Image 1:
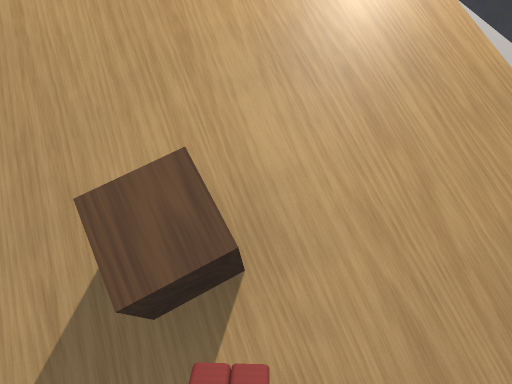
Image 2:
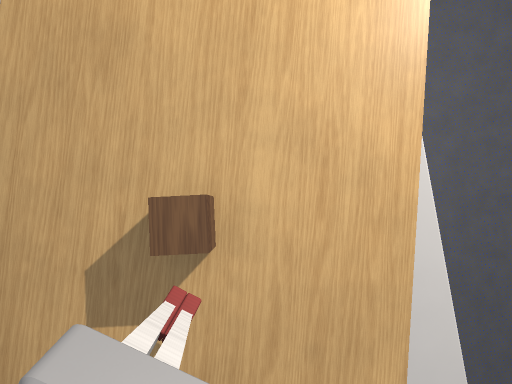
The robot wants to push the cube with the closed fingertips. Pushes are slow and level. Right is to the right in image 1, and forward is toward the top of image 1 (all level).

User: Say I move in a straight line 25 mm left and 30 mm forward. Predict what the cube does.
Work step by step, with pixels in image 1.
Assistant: The push goes from [231, 378] to [158, 276].
In image 1, it goes mostly up.
The center of mass is at [168, 238]. Projected to the push's height, it's at [164, 233].
The push's line passes left of the center of mass.
Pushing up, left of the center of mass, turns it clockwise.
Answer: It slides, and turns clockwise by about 25° (seen from above).

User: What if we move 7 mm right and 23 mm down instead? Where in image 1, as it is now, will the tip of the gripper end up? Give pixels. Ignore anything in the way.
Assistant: [257, 372]

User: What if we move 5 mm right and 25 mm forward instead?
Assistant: [248, 292]

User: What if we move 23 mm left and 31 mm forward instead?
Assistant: [164, 272]

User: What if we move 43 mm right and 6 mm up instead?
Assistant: [381, 380]

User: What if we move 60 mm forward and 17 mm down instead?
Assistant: [238, 207]
